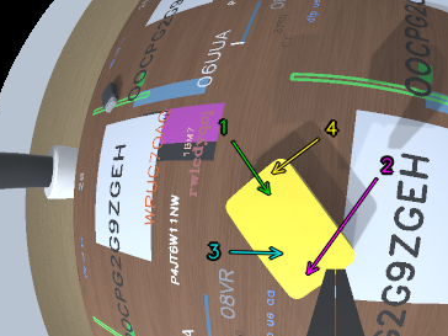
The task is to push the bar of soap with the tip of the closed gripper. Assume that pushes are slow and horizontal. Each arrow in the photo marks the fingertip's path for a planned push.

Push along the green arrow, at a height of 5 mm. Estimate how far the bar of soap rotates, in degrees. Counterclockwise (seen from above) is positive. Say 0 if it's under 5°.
0

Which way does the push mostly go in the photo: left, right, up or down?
down

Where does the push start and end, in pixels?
From (233, 141) to (268, 193)
